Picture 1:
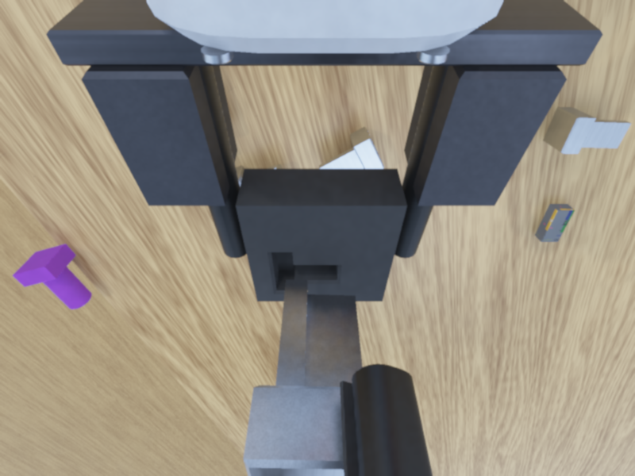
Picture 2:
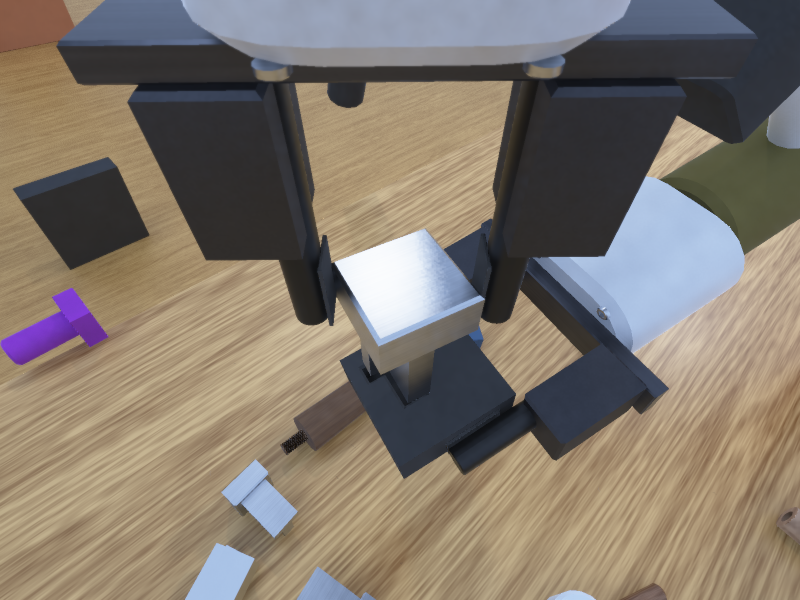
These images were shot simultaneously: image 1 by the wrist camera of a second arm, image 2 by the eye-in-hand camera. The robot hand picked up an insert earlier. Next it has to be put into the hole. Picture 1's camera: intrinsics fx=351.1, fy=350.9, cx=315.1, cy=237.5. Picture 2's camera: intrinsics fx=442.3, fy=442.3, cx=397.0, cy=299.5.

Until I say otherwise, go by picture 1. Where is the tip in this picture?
[320, 303]
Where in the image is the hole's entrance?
[305, 274]
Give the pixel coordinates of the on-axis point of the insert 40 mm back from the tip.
[320, 450]
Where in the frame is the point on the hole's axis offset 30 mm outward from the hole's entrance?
[303, 366]
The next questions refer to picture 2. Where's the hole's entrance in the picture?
[399, 376]
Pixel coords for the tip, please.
[403, 372]
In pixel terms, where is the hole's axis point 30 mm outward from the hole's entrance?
[390, 333]
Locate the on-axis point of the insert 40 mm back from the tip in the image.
[404, 296]
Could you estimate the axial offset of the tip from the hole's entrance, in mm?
10.7 mm
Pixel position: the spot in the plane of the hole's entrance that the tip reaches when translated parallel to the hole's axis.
[406, 386]
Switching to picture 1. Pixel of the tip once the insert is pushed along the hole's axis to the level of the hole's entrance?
[320, 274]
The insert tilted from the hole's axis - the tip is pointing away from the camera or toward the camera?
Away
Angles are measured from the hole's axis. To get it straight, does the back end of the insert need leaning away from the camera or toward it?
Away from the camera
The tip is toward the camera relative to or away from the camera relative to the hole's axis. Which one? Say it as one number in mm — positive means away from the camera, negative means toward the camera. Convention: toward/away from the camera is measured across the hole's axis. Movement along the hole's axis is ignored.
-0.2
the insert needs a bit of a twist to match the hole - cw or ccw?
ccw
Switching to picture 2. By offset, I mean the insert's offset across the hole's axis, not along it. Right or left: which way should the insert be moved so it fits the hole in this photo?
left
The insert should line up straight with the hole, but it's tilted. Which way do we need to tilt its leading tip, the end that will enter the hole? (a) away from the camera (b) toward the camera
a
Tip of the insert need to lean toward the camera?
No
